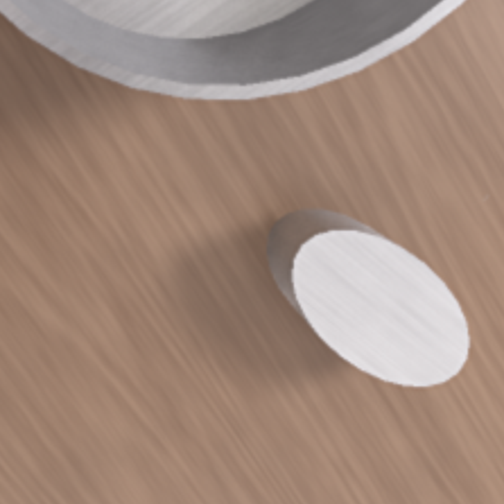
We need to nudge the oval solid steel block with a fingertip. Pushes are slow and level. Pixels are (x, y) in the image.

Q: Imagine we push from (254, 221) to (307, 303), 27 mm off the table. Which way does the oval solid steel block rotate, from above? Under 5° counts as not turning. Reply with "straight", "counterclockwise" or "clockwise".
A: counterclockwise
